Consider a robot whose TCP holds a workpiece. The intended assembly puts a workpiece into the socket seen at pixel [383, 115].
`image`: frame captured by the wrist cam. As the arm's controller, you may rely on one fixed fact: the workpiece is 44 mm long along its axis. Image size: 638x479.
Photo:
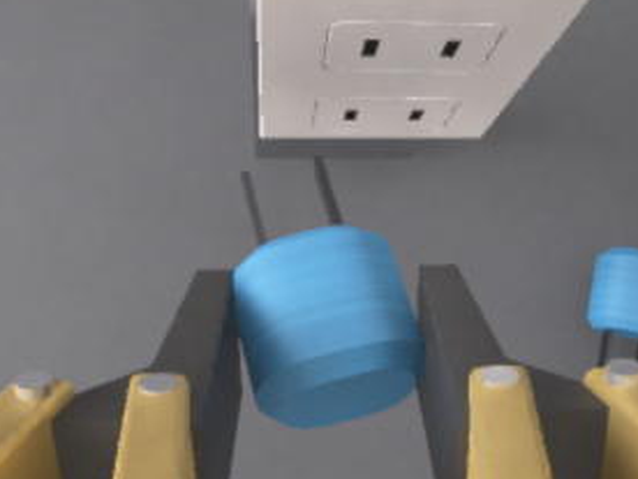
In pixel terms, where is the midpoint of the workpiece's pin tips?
[282, 172]

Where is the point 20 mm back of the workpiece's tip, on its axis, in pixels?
[309, 267]

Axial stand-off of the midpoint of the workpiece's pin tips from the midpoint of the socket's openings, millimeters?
14 mm

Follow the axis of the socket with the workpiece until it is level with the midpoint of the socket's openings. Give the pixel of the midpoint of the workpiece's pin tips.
[281, 94]

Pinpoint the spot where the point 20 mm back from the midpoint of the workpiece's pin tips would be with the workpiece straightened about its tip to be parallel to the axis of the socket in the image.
[283, 287]

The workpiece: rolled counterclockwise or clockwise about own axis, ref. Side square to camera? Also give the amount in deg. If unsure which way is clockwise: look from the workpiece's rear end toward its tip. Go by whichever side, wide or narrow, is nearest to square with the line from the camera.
4° clockwise

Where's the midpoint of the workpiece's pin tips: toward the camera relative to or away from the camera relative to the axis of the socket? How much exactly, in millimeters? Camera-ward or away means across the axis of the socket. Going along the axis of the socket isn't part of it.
14 mm toward

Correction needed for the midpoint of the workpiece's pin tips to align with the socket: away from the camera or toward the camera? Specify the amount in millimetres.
14 mm away

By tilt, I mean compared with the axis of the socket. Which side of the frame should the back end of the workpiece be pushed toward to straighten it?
Left

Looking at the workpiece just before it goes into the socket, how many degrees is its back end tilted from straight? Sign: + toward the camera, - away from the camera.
+24°

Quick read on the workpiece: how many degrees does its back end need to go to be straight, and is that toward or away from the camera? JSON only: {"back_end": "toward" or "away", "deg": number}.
{"back_end": "away", "deg": 24}
